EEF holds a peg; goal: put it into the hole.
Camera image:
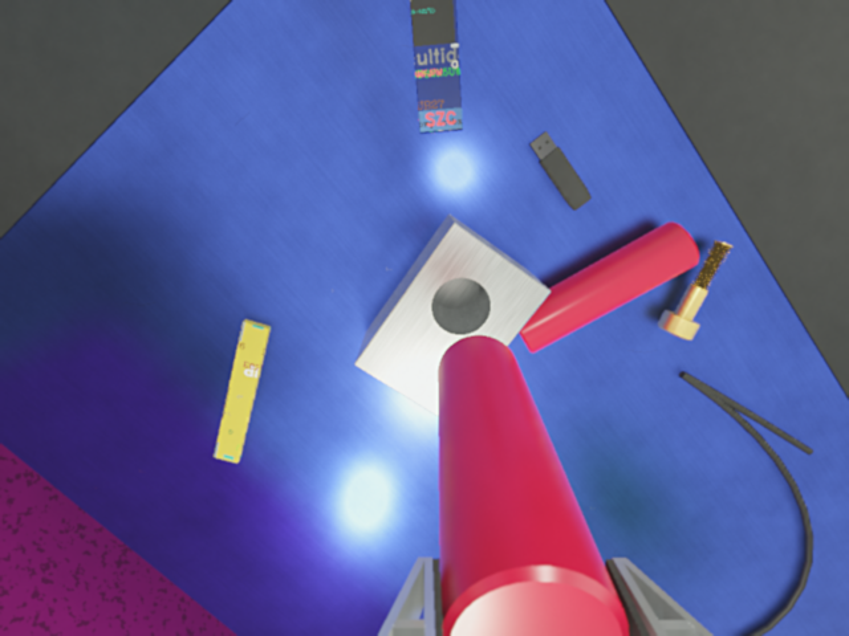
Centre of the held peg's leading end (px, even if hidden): x=477, y=371
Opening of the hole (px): x=461, y=307
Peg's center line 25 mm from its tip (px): x=483, y=400
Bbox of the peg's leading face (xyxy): [441, 337, 513, 403]
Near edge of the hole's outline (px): x=453, y=278
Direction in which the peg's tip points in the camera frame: [0.02, -0.29, 0.96]
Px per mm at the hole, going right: 1.8
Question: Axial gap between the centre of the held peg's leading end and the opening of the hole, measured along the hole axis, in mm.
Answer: Unclear from this far: roughly 59 to 87 mm. A closer look would settle it.
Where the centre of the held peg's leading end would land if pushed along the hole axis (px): x=460, y=312
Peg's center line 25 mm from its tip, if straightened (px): x=485, y=400
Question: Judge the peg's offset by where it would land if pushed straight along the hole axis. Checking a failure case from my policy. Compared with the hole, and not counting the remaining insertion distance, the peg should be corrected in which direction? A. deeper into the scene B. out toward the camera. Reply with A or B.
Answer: B
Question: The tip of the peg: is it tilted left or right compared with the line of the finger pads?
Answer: Right
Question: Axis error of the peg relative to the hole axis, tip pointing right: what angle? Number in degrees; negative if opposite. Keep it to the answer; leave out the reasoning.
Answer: +1
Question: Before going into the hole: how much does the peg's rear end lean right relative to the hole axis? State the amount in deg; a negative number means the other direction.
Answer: -1
